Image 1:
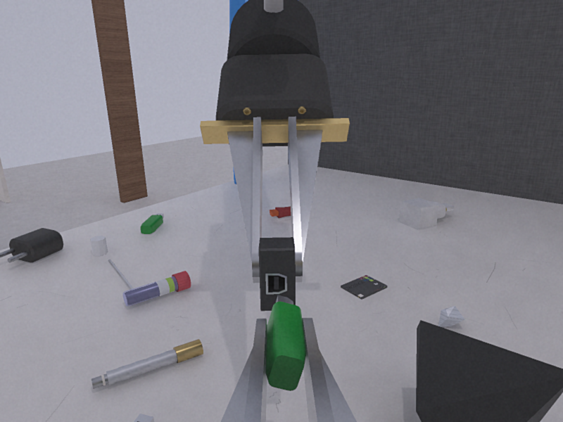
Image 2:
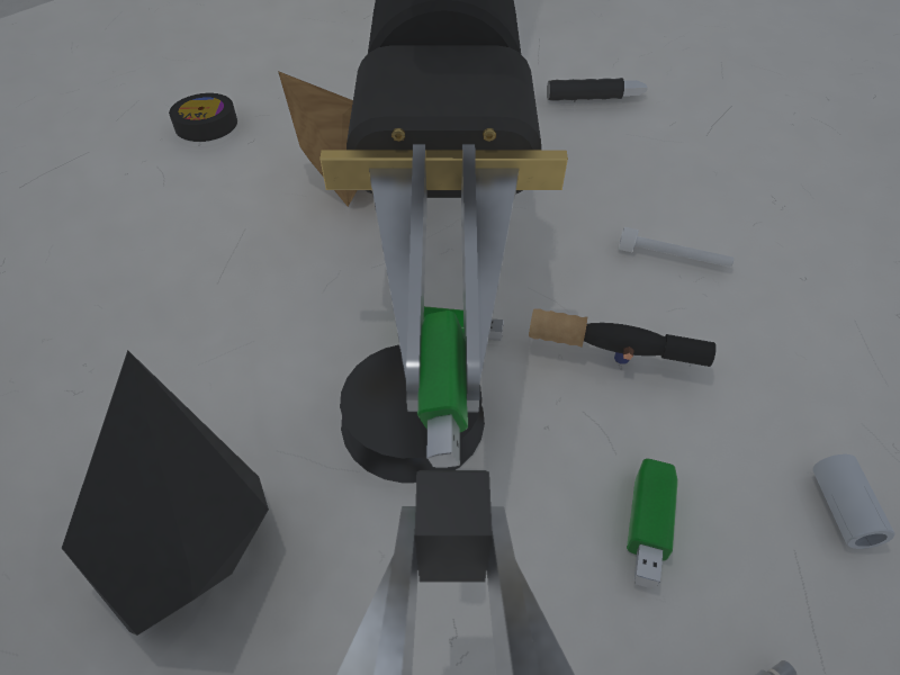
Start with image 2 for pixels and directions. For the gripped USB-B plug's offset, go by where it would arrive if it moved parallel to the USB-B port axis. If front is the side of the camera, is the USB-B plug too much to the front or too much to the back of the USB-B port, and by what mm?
Too much to the back, 4.0 mm.

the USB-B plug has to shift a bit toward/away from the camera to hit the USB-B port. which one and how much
toward, 4.0 mm

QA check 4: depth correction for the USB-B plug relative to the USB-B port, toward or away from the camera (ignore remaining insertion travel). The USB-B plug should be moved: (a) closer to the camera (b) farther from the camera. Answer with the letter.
a

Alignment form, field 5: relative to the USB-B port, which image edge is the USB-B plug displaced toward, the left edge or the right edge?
Left edge

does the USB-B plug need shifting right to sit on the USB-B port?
yes
